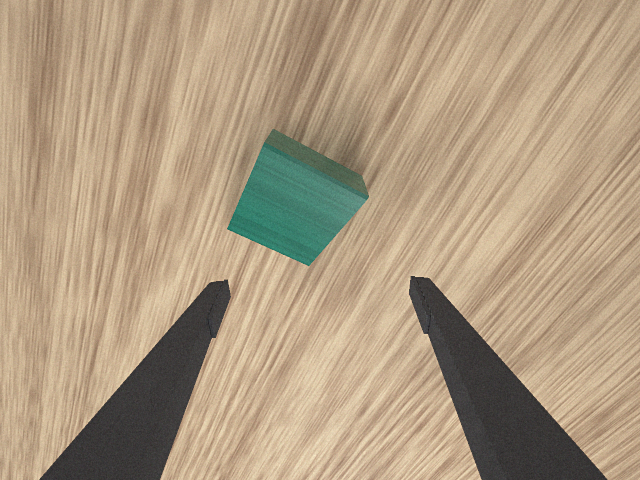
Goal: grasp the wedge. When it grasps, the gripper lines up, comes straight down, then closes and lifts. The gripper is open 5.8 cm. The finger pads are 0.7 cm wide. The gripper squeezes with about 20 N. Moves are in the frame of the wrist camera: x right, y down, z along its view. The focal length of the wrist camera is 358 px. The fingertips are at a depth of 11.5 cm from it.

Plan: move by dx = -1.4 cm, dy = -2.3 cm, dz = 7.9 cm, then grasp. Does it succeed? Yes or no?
No

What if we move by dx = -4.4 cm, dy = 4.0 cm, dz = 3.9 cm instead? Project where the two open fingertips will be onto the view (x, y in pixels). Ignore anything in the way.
[151, 367] and [285, 365]

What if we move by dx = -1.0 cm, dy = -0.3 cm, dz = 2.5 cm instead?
[221, 271] and [369, 268]
